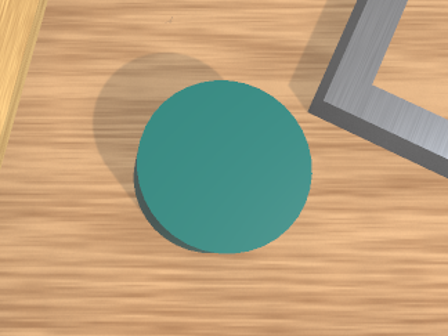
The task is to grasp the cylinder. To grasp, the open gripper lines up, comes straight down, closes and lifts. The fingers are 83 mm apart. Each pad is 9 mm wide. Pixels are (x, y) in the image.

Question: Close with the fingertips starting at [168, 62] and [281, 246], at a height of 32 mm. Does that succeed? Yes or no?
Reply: Yes
